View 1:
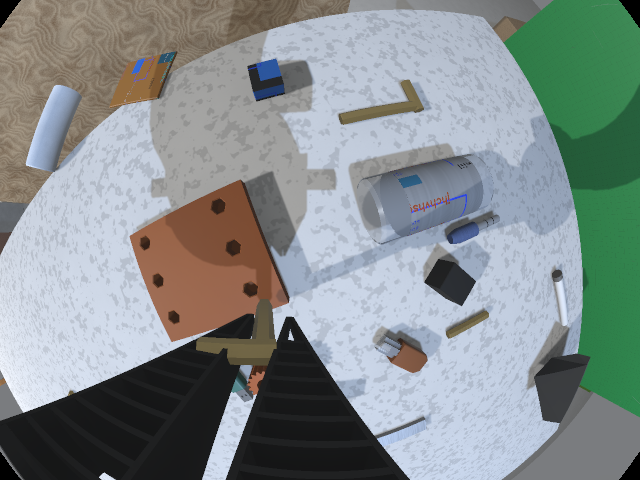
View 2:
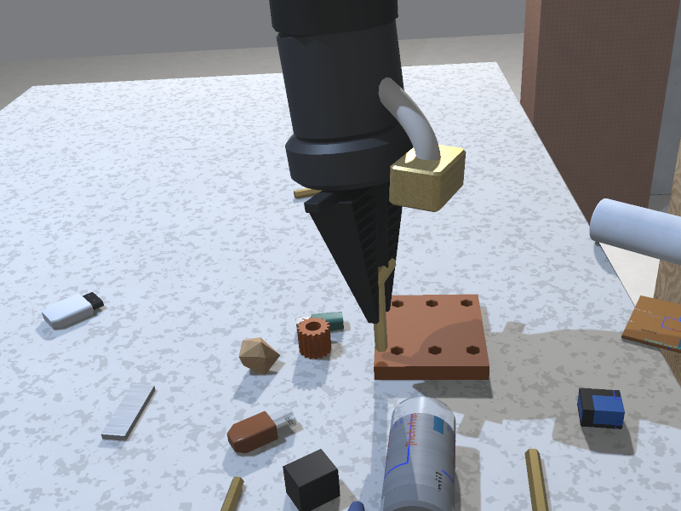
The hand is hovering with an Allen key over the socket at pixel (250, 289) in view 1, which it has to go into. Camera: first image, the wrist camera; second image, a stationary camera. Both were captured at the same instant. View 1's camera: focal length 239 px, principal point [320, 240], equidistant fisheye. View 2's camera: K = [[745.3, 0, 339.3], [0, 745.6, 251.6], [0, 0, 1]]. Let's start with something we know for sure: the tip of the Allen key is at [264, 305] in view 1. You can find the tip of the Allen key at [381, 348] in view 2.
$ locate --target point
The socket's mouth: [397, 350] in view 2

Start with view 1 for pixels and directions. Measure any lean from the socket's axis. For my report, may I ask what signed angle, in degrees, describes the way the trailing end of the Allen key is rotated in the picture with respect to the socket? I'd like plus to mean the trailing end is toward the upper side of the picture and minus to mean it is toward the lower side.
+3°
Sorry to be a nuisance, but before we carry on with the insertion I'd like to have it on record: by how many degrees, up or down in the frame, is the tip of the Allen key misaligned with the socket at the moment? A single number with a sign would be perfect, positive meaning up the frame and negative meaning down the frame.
-3°
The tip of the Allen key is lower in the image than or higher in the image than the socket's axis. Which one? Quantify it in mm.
Lower, 8.1 mm
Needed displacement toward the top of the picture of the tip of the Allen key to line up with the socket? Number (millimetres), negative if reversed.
8.1
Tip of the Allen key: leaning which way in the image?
Left
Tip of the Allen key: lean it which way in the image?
Right
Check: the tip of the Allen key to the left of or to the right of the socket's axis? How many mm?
Right, 9.2 mm
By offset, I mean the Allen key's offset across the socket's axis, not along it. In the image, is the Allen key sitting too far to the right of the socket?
Yes
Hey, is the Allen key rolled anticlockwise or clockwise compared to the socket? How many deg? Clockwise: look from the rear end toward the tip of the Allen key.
Clockwise, 23 degrees
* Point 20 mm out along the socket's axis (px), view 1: [242, 298]
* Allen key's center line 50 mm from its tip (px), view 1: [263, 338]
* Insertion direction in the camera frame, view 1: [-0.07, -0.04, 1.00]
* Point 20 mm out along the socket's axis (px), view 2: [396, 327]
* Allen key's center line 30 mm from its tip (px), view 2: [379, 317]
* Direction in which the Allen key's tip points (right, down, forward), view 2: [0.08, 0.79, 0.61]
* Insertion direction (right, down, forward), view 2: [0.06, 0.87, 0.49]
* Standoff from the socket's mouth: 6.0 mm
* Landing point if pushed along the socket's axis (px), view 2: [381, 355]
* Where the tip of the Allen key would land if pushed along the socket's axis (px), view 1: [266, 302]
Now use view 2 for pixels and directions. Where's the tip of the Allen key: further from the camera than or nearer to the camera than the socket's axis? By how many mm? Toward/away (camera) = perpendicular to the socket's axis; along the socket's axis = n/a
Nearer, 5.2 mm
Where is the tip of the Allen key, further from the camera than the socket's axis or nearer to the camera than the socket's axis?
Nearer
